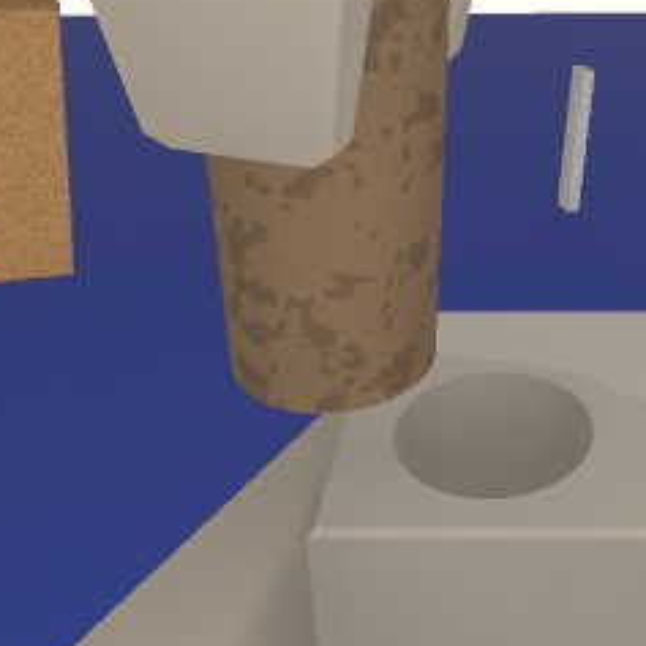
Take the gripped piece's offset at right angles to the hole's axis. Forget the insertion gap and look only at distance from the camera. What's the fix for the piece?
Move it away from the camera.
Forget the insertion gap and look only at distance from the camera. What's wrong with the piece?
Too close to the camera.
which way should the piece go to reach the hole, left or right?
right
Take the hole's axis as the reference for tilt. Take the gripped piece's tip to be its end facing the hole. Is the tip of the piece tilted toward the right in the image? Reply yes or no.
no
